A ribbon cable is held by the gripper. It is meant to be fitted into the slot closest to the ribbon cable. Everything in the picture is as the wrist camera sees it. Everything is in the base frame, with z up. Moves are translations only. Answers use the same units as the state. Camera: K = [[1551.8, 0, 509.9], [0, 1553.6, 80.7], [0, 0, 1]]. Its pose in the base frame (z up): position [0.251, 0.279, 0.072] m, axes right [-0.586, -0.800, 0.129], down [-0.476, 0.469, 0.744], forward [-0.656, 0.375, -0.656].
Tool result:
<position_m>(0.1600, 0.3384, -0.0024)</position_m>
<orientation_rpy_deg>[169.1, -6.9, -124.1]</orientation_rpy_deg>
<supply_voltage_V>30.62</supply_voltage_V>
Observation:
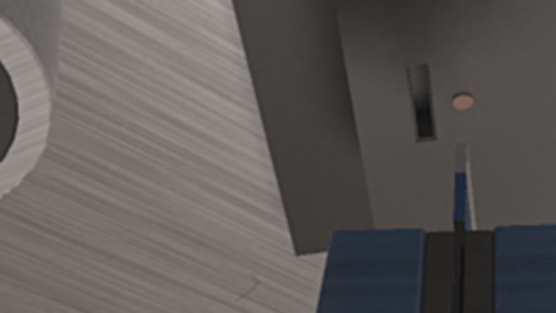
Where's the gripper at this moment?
(0.1600, 0.3384, -0.0024)
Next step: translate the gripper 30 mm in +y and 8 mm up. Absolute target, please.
(0.1600, 0.3684, 0.0056)
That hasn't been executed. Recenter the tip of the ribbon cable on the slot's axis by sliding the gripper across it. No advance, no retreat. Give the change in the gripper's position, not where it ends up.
(0.0013, 0.0028, 0.0000)
